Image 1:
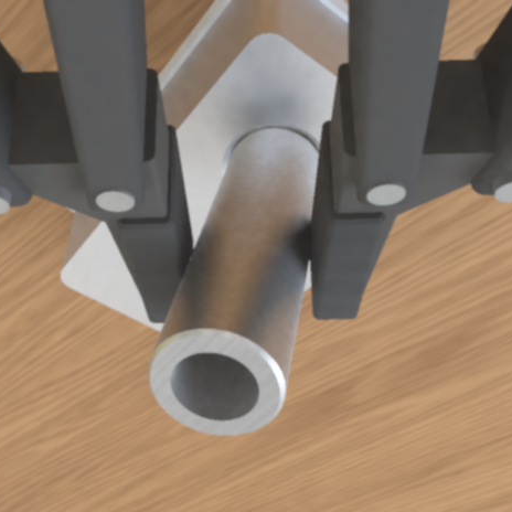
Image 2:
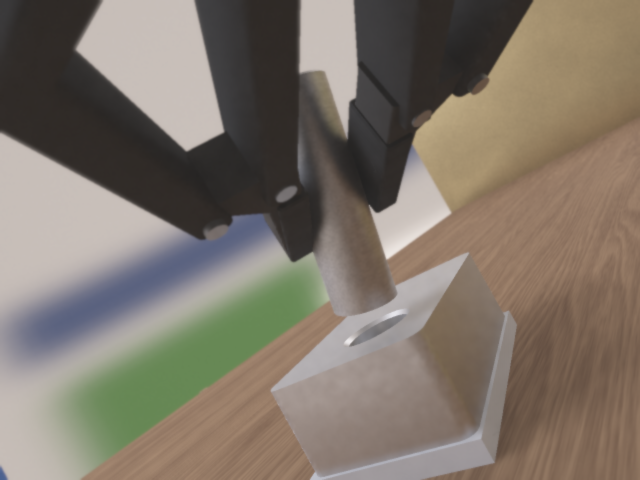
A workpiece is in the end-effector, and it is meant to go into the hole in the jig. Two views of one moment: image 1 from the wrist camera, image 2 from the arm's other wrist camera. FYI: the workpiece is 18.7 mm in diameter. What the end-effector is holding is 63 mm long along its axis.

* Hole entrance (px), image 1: (274, 168)
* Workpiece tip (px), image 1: (275, 174)
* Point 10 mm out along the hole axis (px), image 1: (274, 199)
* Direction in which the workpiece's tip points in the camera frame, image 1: [0.17, -0.60, 0.78]
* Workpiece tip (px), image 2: (365, 301)
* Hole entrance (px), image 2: (376, 327)
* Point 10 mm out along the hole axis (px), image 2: (359, 297)
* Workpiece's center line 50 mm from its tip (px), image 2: (307, 130)
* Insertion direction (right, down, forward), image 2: [0.49, 0.87, -0.02]
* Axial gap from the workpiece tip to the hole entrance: 8.8 mm
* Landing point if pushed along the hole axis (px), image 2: (380, 328)
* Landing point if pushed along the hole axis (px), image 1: (275, 147)
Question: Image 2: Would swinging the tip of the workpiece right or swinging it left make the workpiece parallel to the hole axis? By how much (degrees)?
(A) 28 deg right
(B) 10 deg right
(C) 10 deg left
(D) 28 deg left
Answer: B
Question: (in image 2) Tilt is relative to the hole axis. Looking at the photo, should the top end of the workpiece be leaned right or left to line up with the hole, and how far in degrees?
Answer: Left, 10°
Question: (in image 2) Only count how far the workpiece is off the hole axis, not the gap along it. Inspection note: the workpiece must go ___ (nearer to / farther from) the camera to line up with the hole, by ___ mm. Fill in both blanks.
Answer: Farther from, 5.2 mm
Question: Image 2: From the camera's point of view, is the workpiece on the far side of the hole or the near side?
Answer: The near side
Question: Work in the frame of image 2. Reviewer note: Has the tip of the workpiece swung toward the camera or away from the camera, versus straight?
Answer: The tip has swung 9° away from the camera.
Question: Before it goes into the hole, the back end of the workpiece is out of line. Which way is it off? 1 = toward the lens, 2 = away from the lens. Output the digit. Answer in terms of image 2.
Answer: 1
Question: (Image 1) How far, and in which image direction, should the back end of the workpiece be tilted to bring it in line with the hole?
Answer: 8° to the right
